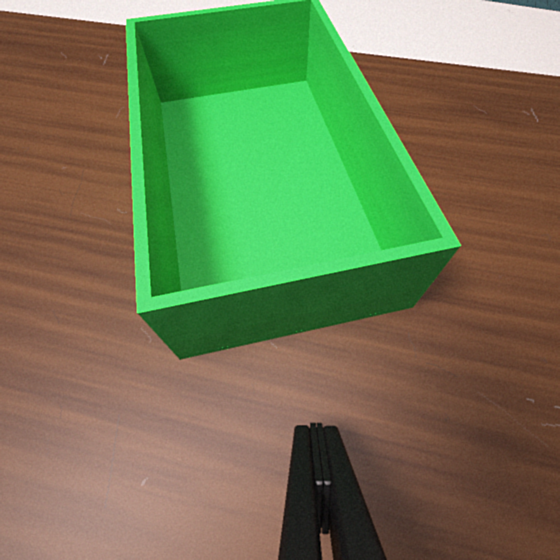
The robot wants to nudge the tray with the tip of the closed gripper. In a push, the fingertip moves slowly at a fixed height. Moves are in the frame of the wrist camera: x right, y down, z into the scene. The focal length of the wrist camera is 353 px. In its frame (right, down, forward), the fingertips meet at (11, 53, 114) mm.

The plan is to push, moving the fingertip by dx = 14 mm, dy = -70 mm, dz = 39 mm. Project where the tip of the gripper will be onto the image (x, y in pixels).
(337, 240)

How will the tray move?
It slides, and turns counterclockwise by about 10° (seen from above).

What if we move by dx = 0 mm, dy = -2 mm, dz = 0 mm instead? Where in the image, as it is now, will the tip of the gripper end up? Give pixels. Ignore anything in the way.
(315, 437)

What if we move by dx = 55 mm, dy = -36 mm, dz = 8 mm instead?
(470, 329)

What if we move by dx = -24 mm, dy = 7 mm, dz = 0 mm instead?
(239, 464)

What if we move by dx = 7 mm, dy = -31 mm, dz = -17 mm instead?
(347, 360)
